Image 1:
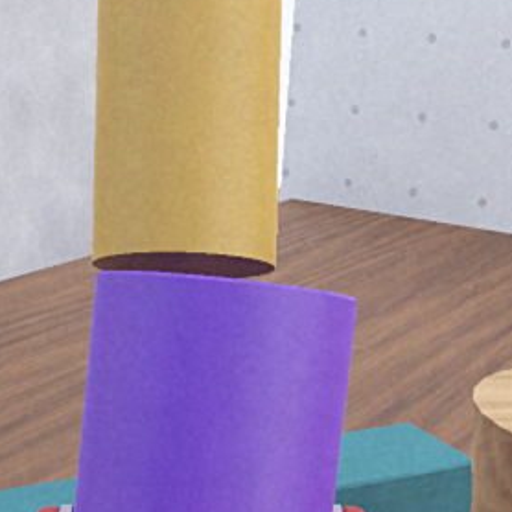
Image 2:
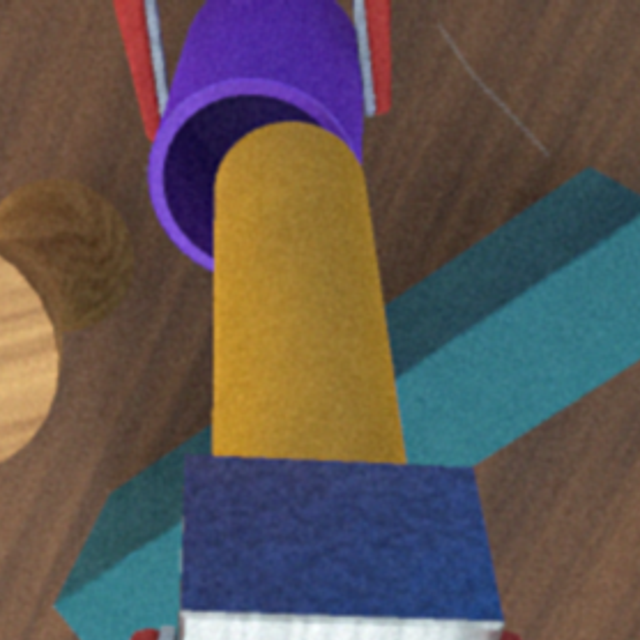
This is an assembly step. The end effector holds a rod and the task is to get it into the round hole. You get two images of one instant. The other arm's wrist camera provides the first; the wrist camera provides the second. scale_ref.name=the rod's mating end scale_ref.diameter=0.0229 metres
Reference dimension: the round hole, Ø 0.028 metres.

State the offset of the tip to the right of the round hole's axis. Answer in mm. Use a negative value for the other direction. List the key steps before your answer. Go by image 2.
Tip at (290, 194), round hole at (254, 185)
Gap along the axis ≈ 1.9 mm
Pushed straight in, it lands at (291, 188)
Its miss has a component of 37.2 px right
Scale that way ≈ 6.59 px/mm
Offset = 37.2 / 6.59 = 5.6 mm
Answer: +5.6
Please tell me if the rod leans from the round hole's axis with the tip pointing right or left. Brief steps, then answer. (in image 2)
Tip at (290, 194)
50 mm back along its center line: (304, 389)
If it were straight, that would be at (269, 367)
The difference has a component of 38.3 px right
At about 7.98 px/mm, that's 38.3 / 7.98 = 4.8 mm
Its rear end leans asin(4.8 / 50) = 6° that way, so its tip points left
Answer: left
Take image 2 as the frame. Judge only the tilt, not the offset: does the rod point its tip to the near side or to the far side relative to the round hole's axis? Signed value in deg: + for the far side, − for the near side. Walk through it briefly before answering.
Tip at (290, 194)
50 mm back along its center line: (304, 389)
If it were straight, that would be at (269, 367)
The difference has a component of 17.9 px to the far side
At about 6.88 px/mm, that's 17.9 / 6.88 = 2.6 mm
Its rear end leans asin(2.6 / 50) = 3° that way, so its tip points to the near side
Answer: -3
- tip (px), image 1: (183, 266)
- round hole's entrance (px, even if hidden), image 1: (227, 286)
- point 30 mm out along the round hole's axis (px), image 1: (253, 37)
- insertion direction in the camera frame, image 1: [-0.10, 0.99, 0.10]
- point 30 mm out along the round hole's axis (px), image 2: (238, 279)
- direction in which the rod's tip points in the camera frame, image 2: [-0.05, -0.71, 0.70]
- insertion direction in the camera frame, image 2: [0.03, -0.66, 0.75]
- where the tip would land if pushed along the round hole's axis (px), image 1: (182, 282)
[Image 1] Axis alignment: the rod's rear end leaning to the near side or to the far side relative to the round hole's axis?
far side
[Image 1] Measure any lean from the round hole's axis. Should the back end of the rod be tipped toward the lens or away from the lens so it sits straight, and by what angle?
Toward the lens, 4°
